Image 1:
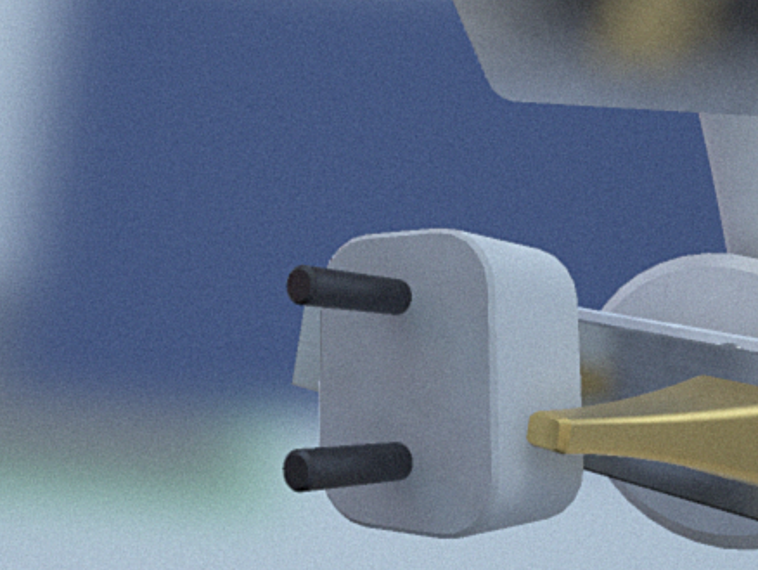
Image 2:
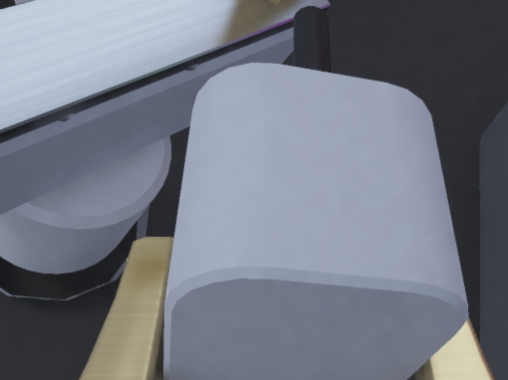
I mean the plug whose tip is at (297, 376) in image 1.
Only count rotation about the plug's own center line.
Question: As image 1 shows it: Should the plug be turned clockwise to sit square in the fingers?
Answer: Yes
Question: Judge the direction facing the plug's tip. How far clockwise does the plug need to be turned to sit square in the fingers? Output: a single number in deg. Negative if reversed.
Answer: 11
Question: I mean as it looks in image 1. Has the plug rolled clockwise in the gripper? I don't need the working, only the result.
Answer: No
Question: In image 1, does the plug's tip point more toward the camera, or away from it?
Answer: Toward
